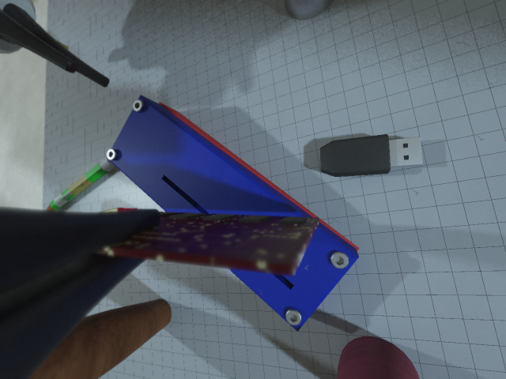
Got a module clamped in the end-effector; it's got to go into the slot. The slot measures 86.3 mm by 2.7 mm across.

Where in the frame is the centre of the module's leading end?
(222, 215)
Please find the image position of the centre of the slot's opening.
(221, 226)
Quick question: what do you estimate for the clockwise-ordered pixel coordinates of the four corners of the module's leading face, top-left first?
(149, 211), (314, 217), (314, 221), (149, 214)
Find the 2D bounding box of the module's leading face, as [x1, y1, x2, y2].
[149, 211, 314, 221]
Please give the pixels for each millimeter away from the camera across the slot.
1.8
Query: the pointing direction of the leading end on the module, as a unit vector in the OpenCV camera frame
[0.31, 0.02, 0.95]
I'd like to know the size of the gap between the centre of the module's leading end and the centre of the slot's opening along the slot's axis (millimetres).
8.0 mm
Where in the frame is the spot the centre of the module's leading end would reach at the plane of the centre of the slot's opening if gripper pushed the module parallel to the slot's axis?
(229, 214)
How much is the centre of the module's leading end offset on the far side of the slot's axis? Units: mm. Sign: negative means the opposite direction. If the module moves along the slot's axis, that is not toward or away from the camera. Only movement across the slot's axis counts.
-6.0
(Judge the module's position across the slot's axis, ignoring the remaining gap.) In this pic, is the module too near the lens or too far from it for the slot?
Too near
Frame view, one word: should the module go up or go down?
down
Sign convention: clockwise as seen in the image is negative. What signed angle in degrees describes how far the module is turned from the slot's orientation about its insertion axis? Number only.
36
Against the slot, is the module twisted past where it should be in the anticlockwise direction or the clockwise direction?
anticlockwise
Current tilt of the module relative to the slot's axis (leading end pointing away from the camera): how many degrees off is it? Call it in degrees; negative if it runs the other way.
0
